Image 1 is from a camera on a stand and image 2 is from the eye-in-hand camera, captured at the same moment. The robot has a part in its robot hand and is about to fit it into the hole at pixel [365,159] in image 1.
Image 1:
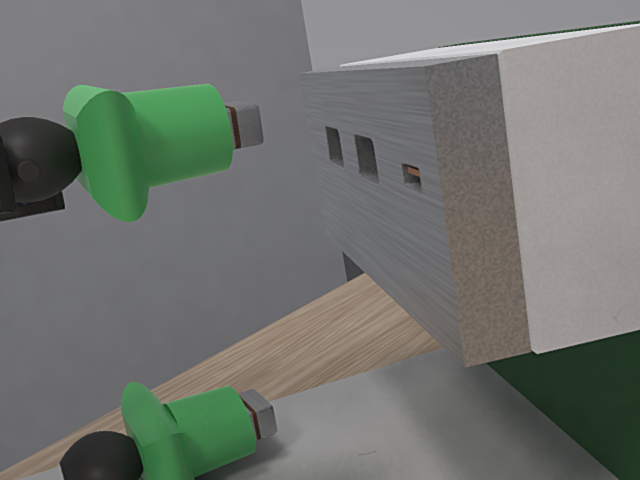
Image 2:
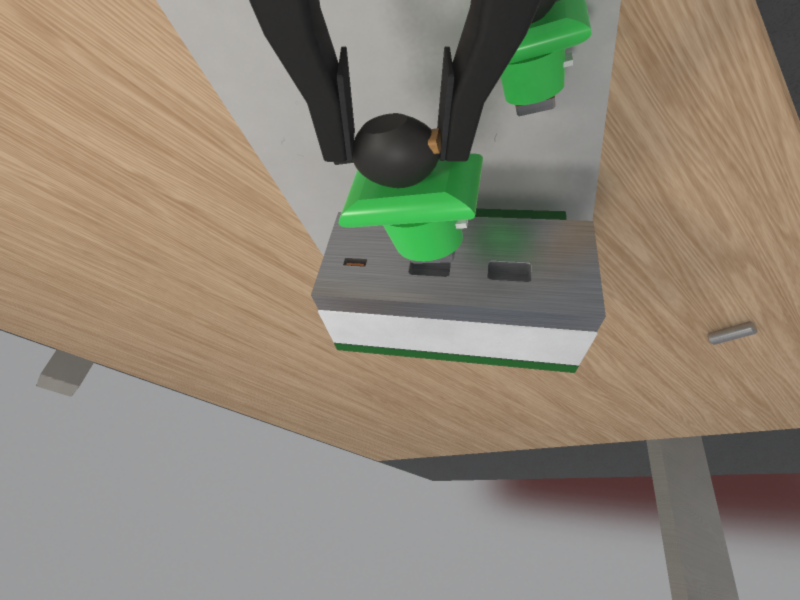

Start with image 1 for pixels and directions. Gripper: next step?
Tilt the part's tail end 11 degrees away from the camera, pivoting on its tip. Turn it 3 degrees counterclockwise, as seen from its tail end. Move the part 15.0 mm down in the image and 3.5 mm toward the camera. Then slide it straight in.
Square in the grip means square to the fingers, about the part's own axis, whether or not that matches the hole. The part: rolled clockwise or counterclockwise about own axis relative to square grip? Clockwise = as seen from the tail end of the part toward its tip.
clockwise
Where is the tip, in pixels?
(250, 121)
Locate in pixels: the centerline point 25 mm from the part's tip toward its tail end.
(155, 137)
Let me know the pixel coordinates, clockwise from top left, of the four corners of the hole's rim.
(353, 134), (372, 139), (379, 186), (359, 176)
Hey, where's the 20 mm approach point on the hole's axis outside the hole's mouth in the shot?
(291, 173)
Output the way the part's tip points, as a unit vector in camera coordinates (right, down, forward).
[0.92, -0.21, 0.34]
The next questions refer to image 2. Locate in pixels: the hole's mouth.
(429, 266)
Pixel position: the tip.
(433, 254)
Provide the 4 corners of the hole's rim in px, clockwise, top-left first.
(411, 256), (451, 258), (449, 276), (408, 274)
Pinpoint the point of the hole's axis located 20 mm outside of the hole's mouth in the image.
(427, 240)
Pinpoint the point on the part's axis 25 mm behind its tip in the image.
(419, 215)
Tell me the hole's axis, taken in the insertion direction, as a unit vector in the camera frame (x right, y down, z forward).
[0.11, 0.55, 0.83]
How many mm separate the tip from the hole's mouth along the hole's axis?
27.7 mm
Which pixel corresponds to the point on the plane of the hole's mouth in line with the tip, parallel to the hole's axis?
(436, 289)
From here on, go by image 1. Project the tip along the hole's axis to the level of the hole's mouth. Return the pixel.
(352, 103)
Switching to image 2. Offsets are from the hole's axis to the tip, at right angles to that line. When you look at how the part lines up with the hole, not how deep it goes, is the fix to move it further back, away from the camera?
Yes
